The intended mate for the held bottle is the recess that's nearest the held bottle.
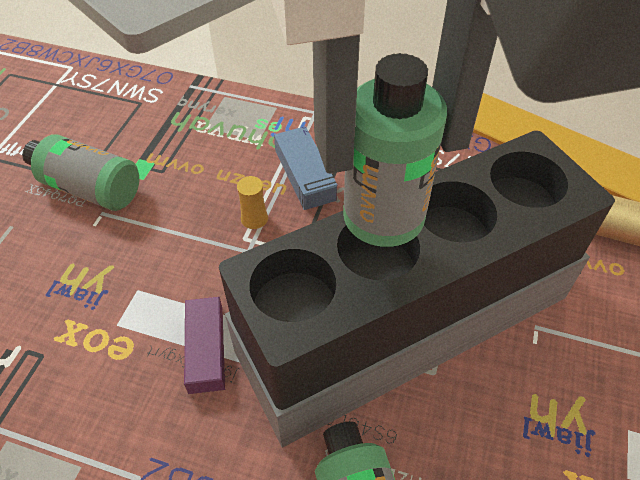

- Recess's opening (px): x=378, y=245
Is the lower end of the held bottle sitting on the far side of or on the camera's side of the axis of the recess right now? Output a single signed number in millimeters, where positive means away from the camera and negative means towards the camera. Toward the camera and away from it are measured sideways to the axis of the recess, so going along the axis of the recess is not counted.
-1
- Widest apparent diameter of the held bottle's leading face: 70 px
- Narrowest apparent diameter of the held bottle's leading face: 54 px
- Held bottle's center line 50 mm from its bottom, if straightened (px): x=396, y=114
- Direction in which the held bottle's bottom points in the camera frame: [0.01, 0.61, 0.79]
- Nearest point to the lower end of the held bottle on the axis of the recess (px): x=382, y=215
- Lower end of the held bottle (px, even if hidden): x=383, y=217
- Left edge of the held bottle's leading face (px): x=349, y=213
